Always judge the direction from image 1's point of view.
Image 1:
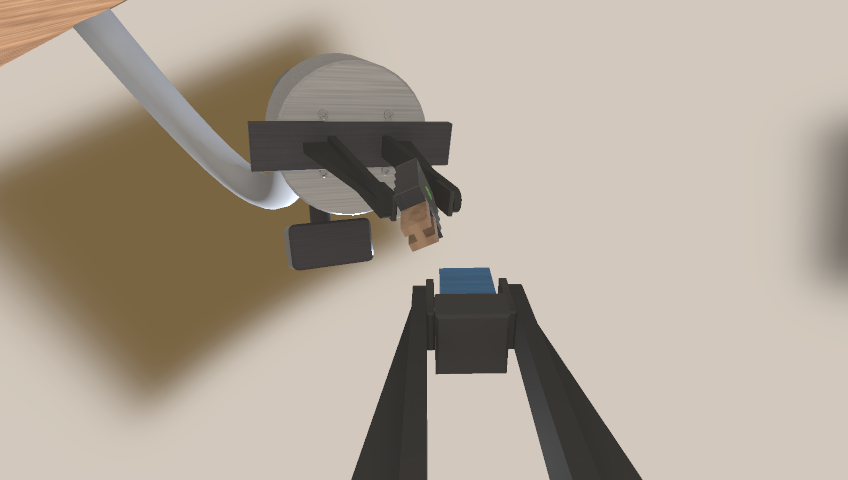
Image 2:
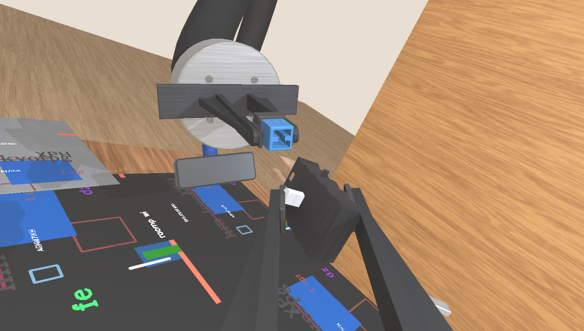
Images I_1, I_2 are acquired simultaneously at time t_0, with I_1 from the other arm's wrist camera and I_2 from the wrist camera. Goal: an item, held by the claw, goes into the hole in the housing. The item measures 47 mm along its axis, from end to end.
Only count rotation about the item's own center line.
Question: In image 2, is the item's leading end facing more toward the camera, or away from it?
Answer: away
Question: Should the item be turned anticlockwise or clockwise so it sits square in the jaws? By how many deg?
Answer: 29.4 degrees clockwise
